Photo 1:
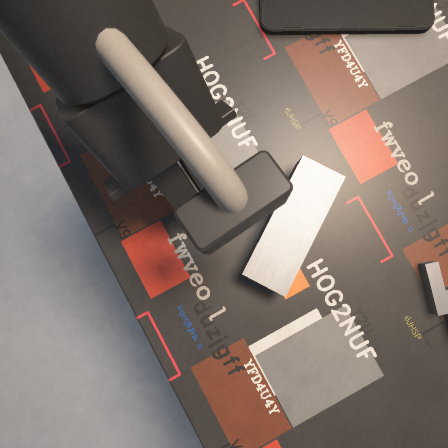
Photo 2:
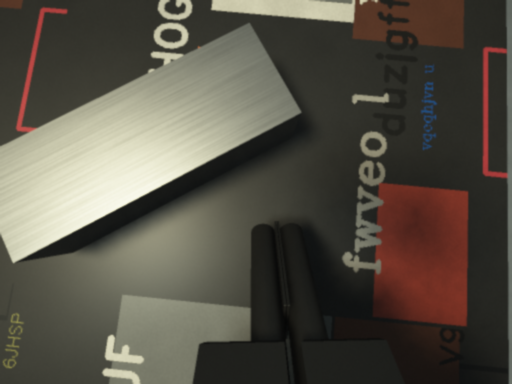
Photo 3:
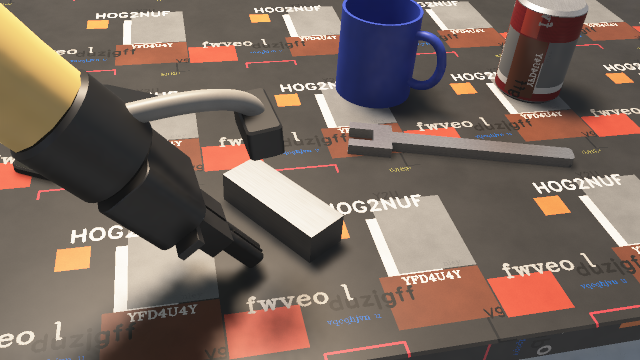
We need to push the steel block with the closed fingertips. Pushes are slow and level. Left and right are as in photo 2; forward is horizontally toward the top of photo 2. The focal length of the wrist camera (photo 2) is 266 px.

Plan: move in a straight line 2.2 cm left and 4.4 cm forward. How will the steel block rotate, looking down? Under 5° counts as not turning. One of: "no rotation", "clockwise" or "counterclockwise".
counterclockwise

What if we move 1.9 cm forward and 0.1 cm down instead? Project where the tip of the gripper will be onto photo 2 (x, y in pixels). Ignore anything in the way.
[275, 187]

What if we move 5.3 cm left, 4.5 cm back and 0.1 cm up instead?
[129, 364]

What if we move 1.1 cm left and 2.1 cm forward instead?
[247, 181]
